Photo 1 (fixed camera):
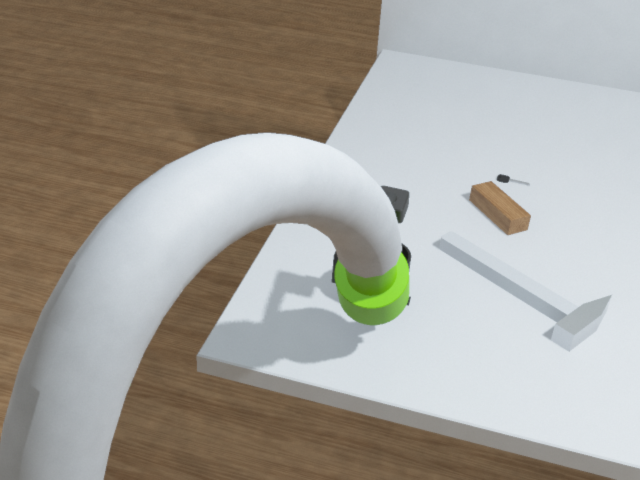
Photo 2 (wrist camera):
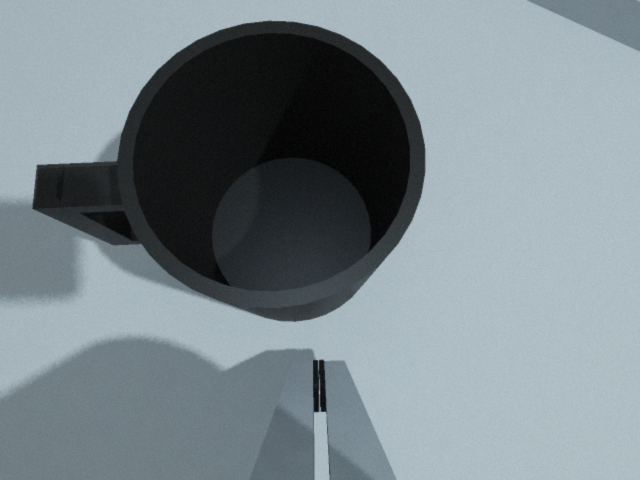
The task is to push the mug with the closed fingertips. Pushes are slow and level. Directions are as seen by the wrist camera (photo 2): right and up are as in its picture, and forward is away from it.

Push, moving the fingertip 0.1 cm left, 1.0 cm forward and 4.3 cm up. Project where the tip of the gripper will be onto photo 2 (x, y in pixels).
[315, 247]

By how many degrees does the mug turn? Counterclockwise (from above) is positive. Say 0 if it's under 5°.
13
